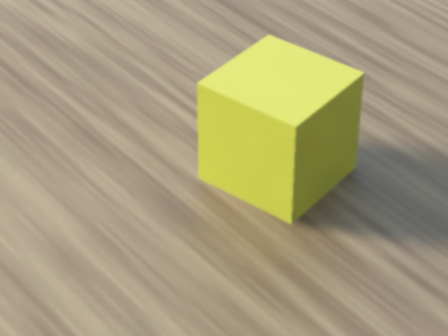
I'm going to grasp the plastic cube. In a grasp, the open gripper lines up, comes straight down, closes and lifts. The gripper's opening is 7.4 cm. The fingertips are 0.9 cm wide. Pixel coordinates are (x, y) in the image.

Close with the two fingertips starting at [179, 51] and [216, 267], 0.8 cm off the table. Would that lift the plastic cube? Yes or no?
No
